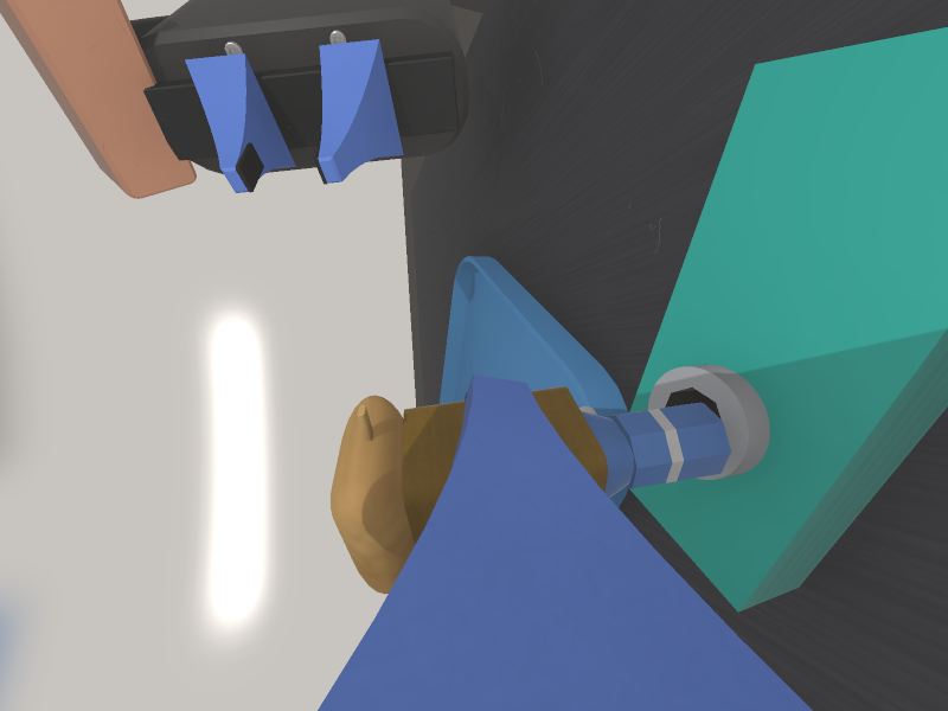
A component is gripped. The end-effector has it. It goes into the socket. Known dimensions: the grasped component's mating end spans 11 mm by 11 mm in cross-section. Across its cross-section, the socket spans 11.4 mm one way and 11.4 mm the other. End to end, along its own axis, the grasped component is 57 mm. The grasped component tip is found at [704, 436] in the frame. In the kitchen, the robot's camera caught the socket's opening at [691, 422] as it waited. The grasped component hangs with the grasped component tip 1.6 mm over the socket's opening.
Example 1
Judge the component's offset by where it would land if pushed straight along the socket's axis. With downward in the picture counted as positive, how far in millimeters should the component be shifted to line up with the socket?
-2.7 mm
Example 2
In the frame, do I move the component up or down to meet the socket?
up
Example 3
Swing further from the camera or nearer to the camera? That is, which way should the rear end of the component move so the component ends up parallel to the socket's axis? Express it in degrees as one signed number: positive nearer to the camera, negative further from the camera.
16
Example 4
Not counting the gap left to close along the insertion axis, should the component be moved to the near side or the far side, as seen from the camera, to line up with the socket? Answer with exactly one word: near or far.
far
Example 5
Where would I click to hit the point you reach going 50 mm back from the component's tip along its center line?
[396, 486]
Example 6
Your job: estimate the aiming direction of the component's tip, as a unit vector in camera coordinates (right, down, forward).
[0.99, -0.13, 0.08]
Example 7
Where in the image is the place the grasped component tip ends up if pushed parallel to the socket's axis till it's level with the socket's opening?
[711, 435]
